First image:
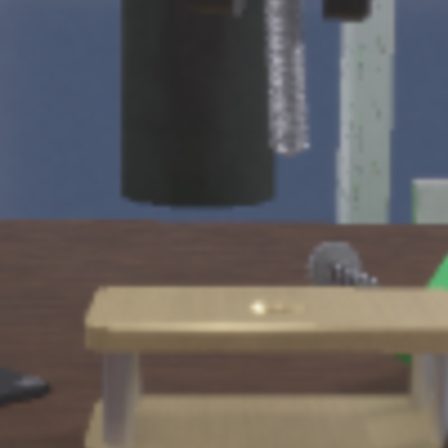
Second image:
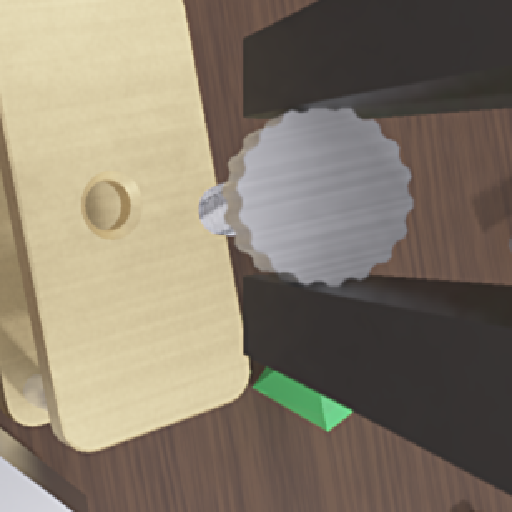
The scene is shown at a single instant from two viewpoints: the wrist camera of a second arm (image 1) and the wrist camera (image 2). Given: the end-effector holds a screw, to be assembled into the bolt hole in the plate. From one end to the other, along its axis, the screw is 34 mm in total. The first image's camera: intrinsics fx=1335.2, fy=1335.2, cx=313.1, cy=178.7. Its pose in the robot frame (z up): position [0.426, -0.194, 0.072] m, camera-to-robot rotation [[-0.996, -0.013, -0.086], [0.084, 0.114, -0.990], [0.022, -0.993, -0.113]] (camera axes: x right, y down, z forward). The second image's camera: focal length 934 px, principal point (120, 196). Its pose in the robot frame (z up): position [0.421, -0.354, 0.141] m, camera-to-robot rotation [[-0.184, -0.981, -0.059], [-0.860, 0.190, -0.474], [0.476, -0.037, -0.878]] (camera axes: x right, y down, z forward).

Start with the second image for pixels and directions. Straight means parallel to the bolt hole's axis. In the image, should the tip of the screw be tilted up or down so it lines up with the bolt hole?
up
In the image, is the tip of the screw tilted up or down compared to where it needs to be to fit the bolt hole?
down
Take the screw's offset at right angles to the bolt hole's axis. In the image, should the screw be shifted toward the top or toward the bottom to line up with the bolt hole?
Toward the top
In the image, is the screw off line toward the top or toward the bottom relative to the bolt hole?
Toward the bottom
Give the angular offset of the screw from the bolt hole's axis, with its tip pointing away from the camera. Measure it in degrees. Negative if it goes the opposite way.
21
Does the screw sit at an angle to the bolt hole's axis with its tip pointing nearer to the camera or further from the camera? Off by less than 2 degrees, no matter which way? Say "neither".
further
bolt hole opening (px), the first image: (278, 308)
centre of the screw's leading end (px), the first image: (289, 146)
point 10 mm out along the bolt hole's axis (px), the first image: (279, 249)
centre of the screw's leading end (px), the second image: (222, 210)
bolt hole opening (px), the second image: (112, 205)
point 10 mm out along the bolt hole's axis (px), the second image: (147, 202)
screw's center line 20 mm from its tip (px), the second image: (272, 202)
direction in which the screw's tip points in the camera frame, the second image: [-0.13, 0.05, 0.99]
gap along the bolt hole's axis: 27 mm
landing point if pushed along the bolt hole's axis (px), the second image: (111, 214)
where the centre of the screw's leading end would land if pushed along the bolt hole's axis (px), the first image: (286, 308)
